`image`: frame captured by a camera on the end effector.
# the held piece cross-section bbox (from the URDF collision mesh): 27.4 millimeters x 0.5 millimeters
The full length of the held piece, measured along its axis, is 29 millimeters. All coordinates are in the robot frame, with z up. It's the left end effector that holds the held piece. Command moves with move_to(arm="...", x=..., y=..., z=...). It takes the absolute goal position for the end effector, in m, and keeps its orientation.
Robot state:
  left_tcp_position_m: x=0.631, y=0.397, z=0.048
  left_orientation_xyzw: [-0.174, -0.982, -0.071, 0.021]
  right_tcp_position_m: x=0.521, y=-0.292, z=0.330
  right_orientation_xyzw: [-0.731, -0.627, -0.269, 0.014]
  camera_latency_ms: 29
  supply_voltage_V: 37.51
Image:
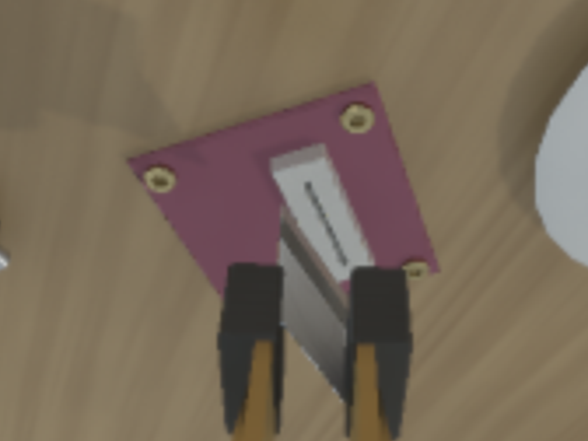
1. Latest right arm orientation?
[-0.731, -0.627, -0.269, 0.014]
